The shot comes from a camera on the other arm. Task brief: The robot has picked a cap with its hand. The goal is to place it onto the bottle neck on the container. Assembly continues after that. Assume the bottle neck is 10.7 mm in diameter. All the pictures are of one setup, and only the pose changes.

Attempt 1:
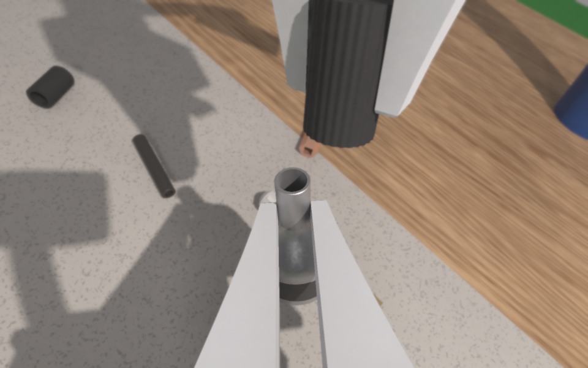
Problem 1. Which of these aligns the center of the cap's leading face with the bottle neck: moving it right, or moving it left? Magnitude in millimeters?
Left, 11.8 mm
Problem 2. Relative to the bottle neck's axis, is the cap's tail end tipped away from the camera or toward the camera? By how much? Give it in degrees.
Away, 14 deg
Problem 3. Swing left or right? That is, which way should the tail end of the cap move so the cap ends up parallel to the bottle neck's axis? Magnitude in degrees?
Left, 5 deg
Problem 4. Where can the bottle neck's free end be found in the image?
[292, 180]

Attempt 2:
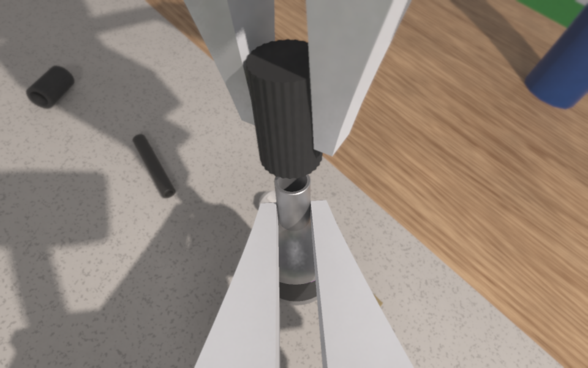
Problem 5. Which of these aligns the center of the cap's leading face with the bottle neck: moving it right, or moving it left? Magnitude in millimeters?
0.0 mm
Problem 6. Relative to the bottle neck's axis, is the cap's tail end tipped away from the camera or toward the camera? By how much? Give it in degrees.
0 deg
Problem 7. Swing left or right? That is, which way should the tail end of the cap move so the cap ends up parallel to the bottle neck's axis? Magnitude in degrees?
0 deg
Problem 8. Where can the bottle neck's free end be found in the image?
[292, 180]

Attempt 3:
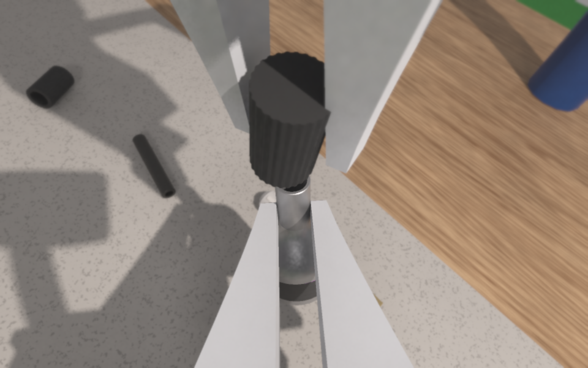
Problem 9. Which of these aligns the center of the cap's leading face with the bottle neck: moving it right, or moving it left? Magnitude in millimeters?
Right, 2.3 mm
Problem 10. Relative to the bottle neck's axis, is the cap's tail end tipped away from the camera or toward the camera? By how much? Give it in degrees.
Toward, 17 deg
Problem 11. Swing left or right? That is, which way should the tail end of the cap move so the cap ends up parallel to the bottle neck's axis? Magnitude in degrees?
Left, 7 deg
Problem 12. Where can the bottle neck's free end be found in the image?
[292, 180]

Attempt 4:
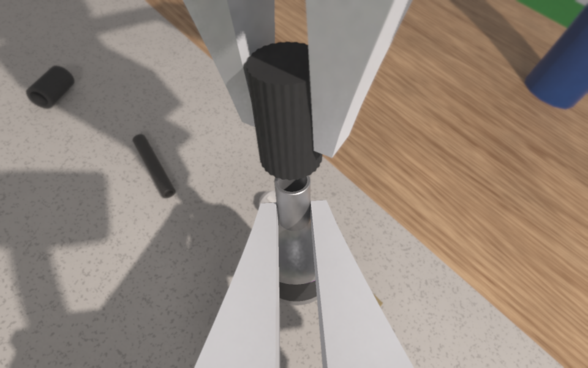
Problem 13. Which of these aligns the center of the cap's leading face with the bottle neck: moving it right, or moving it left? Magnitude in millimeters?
0.0 mm
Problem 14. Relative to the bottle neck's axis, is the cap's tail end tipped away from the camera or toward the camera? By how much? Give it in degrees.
0 deg
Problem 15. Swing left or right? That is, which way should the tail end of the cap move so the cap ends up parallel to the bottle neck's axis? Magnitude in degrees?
0 deg
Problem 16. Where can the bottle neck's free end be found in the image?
[292, 180]

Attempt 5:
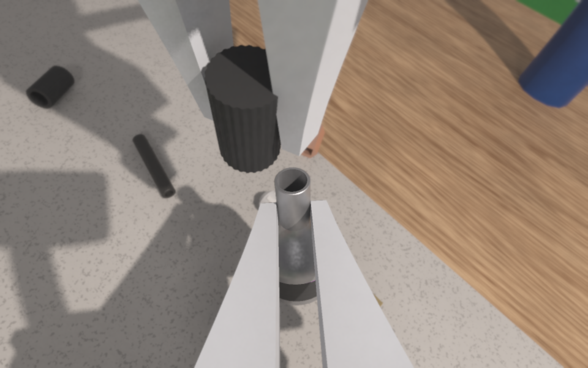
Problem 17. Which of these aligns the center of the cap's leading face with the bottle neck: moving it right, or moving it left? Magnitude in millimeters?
Right, 10.8 mm
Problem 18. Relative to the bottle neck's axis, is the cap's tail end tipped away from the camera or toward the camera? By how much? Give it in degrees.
Toward, 16 deg
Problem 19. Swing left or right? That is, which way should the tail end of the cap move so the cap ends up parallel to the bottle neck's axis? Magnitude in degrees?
Left, 5 deg
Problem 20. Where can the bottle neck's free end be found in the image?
[292, 180]

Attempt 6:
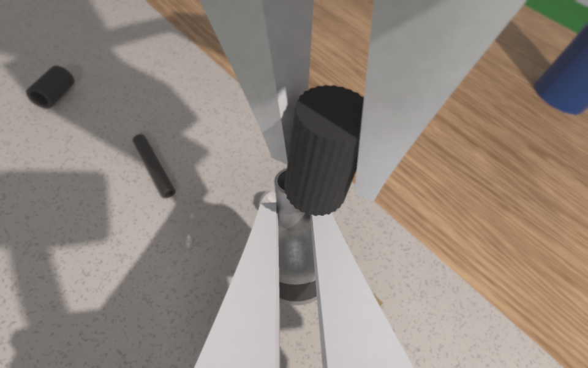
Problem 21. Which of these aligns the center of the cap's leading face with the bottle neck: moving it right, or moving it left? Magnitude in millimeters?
Left, 6.4 mm
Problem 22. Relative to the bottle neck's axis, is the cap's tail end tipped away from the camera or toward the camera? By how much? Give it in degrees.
Toward, 4 deg
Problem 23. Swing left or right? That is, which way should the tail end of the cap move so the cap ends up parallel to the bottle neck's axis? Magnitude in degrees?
Left, 8 deg
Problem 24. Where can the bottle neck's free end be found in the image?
[292, 180]

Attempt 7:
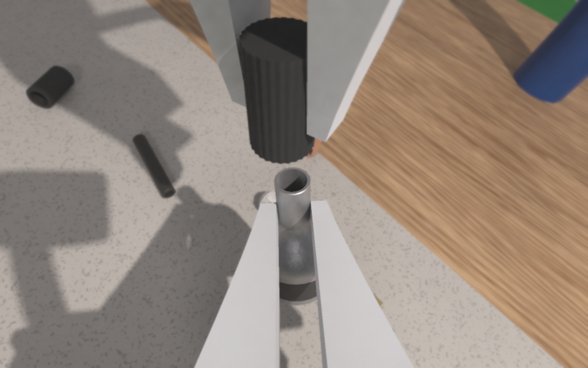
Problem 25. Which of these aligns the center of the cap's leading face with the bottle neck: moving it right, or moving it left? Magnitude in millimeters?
Right, 2.1 mm
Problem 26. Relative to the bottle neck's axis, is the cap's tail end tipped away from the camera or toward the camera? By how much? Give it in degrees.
Toward, 2 deg
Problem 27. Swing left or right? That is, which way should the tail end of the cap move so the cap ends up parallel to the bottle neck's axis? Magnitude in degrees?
Left, 3 deg
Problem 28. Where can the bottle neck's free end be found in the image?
[292, 180]
